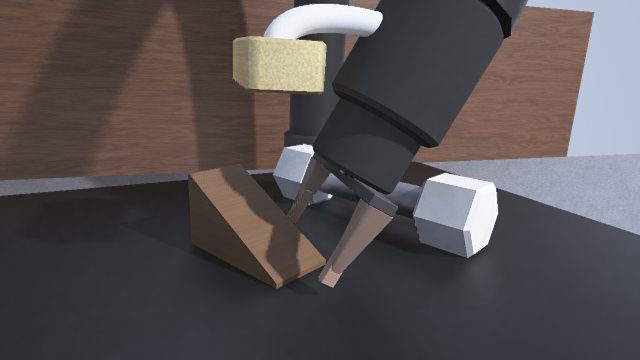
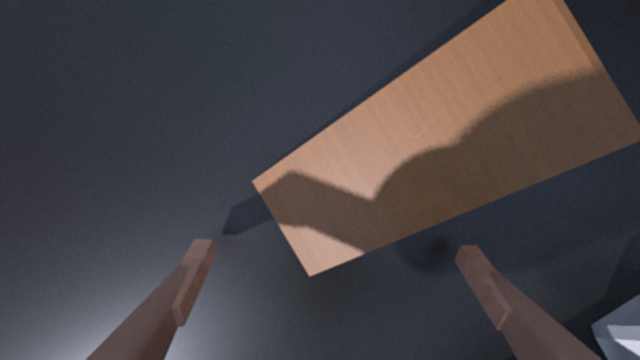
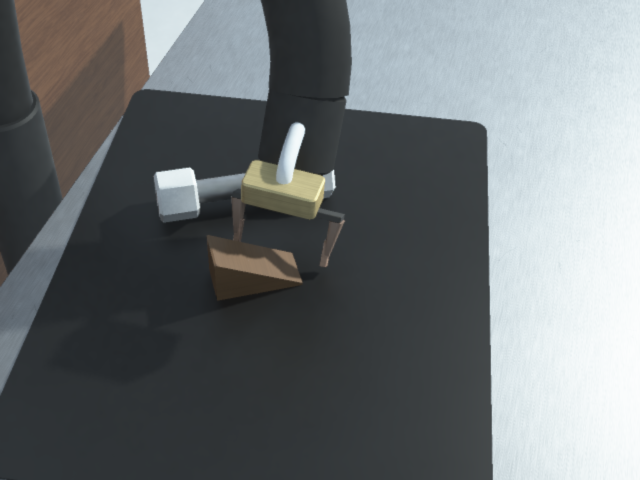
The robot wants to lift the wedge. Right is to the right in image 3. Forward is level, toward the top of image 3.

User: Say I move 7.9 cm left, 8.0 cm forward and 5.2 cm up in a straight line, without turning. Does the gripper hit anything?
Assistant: Yes
